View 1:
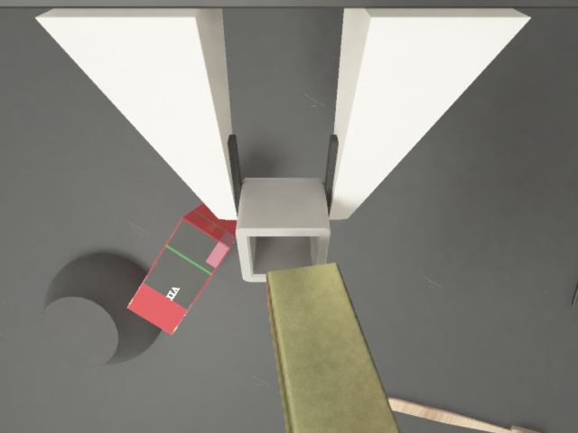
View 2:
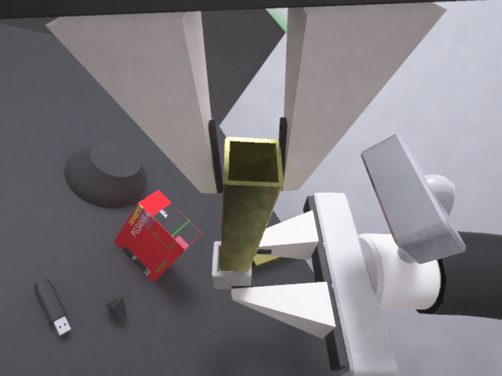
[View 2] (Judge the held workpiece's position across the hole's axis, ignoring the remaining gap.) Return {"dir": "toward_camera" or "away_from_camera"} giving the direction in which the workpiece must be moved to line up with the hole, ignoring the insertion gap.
{"dir": "away_from_camera"}
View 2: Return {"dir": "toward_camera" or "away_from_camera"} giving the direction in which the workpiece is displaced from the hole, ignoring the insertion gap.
{"dir": "toward_camera"}
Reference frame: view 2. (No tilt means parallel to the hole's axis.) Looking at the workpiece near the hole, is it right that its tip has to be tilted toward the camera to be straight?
Yes
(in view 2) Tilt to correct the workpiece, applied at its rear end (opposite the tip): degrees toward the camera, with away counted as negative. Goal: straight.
-9.6°
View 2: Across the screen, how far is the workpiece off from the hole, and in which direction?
2 mm to the right
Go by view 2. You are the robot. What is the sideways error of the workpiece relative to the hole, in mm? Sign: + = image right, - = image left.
+2 mm
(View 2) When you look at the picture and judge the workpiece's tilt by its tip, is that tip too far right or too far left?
The tip is too far left.
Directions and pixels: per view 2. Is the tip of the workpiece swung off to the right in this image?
No.
